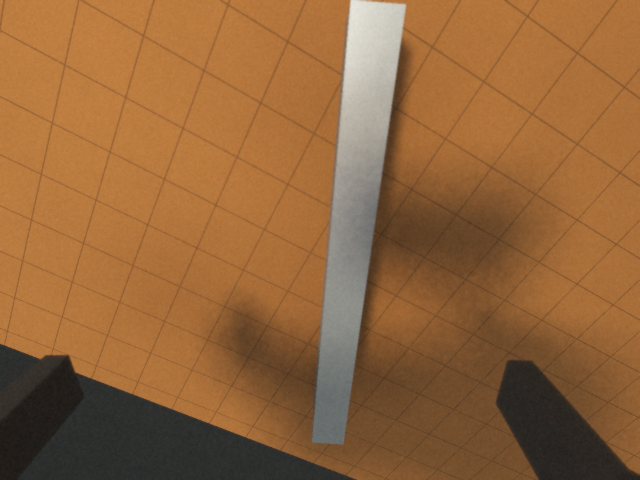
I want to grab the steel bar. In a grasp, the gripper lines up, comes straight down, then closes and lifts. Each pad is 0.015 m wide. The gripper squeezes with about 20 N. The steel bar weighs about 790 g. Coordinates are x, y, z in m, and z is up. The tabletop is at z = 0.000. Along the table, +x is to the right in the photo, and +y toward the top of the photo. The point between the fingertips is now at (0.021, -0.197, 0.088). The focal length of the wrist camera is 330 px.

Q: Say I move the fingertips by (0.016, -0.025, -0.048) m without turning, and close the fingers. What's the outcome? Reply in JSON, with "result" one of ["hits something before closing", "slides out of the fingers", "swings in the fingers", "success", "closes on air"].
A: {"result": "closes on air"}
